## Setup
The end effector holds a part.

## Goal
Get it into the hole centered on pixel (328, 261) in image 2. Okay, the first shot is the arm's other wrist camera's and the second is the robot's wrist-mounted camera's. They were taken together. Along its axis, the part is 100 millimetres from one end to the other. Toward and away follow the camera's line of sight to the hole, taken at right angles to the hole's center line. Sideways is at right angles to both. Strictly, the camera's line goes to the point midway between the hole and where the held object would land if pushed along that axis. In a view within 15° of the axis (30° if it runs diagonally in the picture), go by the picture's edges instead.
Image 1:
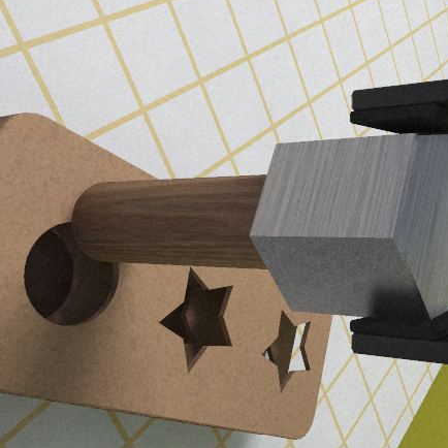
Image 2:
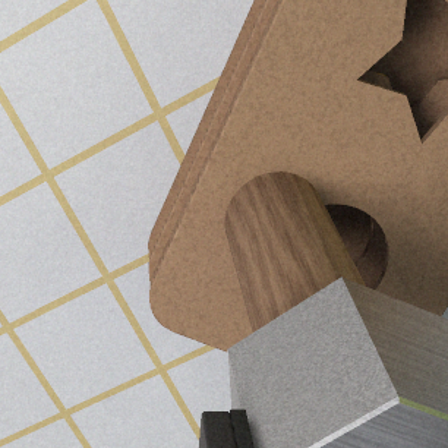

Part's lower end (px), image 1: [109, 221]
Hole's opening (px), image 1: [74, 273]
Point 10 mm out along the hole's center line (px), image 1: [101, 273]
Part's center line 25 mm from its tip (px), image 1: [174, 221]
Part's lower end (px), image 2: [274, 219]
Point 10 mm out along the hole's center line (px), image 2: [336, 280]
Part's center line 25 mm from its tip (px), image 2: [293, 270]
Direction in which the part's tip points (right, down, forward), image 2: [0.00, -0.58, 0.82]
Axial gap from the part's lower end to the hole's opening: 0.07 cm
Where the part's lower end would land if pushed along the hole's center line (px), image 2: [273, 218]
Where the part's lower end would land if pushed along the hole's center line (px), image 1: [107, 222]
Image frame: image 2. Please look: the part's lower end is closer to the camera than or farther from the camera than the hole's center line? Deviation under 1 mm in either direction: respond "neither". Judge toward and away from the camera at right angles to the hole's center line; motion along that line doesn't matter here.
Closer
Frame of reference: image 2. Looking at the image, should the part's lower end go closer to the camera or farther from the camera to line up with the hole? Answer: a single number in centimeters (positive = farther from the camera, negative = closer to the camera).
1.44
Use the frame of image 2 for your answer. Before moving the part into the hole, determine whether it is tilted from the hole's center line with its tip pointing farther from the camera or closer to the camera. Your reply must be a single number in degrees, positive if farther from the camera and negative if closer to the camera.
-3
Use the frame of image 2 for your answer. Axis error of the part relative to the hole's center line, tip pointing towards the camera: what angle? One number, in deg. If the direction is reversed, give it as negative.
3
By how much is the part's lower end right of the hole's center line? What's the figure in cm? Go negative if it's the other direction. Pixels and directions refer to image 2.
-0.74
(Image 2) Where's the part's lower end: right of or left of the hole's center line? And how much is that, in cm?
0.74 cm left
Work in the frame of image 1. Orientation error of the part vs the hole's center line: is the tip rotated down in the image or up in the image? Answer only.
Up
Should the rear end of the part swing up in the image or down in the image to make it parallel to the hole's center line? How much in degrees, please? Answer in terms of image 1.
2° up
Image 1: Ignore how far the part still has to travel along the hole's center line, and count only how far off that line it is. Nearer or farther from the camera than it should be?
farther
